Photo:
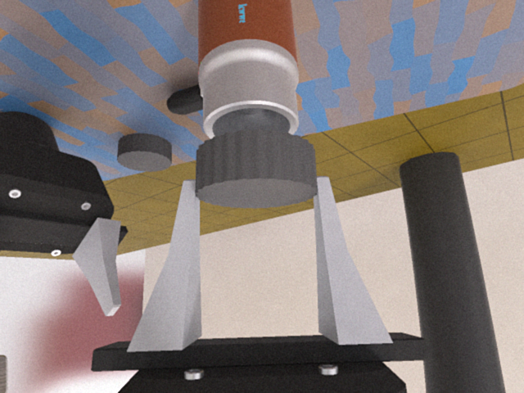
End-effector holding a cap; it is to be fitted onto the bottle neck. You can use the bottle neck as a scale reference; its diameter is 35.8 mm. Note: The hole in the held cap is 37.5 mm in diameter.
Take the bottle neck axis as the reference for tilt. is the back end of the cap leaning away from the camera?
yes
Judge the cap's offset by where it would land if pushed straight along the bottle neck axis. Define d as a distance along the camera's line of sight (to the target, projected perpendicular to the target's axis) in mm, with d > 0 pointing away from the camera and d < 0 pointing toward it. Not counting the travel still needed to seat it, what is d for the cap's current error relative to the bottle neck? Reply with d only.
-3
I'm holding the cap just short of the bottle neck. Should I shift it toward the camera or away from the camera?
I should shift it away from the camera.
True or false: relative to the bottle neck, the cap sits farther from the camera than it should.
False
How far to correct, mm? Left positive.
1 mm
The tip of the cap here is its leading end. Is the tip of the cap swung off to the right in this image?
Yes.
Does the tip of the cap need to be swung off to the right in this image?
No.
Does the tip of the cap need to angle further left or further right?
Further left
